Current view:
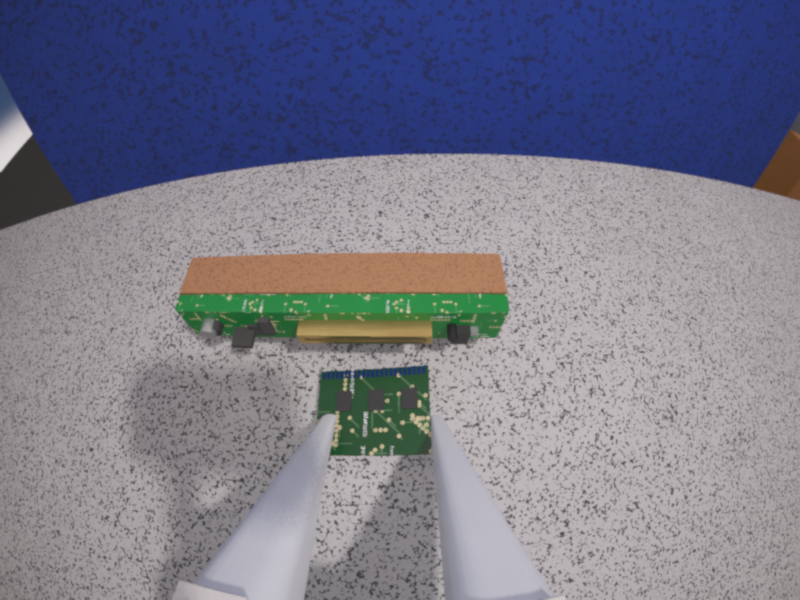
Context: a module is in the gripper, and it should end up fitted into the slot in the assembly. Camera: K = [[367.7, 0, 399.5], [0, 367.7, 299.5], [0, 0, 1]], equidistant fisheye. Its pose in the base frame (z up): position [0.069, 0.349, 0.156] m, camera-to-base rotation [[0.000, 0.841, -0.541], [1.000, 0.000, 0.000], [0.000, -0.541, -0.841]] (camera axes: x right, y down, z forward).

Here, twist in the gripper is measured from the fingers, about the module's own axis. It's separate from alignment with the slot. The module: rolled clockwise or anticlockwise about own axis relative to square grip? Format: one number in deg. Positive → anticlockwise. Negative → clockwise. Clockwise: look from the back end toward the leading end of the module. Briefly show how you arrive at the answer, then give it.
Across its leading end, its midline runs from (322, 371) to (427, 365)
Square in the fingers, that would run from (320, 368) to (427, 369)
So it's rolled about 10° anticlockwise
=> 10
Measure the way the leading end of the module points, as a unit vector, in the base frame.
[-1.00, -0.01, 0.00]
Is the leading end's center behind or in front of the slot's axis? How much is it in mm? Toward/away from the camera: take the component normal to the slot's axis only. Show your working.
Leading end at (373, 369), slot at (363, 340)
Gap along the axis ≈ 4.1 mm
Pushed straight in, it lands at (373, 360)
Its miss has a component of 19.9 px away from the viewer
Scale that way ≈ 1.0 px/mm
Offset = 19.9 / 1.0 = 19.9 mm
=> 19.9 mm behind
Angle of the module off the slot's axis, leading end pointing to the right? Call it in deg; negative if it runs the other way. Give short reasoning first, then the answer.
Leading end at (373, 369)
30 mm back along its center line: (371, 437)
If it were straight, that would be at (371, 437)
The difference has a component of 0.4 px to the right
At about 2.48 px/mm, that's 0.4 / 2.48 = 0.2 mm
Its back end leans asin(0.2 / 30) = 0° that way
=> 0
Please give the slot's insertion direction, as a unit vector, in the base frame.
[-1.00, 0.00, 0.00]
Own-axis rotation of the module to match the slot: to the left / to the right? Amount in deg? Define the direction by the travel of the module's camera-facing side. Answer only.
10° right
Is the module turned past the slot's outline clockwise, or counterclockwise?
counterclockwise
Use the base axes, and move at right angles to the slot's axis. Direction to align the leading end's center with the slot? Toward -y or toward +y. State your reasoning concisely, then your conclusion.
Move to the right ≈ -4.4 mm, along [0.00, 1.00, -0.09]
Move away from the viewer ≈ -19.8 mm, along [0.00, -0.09, -1.00]
y: -4.4 × 1.0 + -19.8 × -0.09 = -2.6 mm
=> -y
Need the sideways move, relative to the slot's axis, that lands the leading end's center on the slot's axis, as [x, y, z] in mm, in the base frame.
[0.0, -2.5, 20.1]
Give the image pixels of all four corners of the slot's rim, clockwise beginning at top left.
(302, 338), (426, 338), (426, 341), (304, 340)
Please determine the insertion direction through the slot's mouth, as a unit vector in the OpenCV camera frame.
[0.00, -0.84, 0.54]
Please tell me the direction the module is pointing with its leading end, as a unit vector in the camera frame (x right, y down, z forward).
[-0.01, -0.84, 0.54]
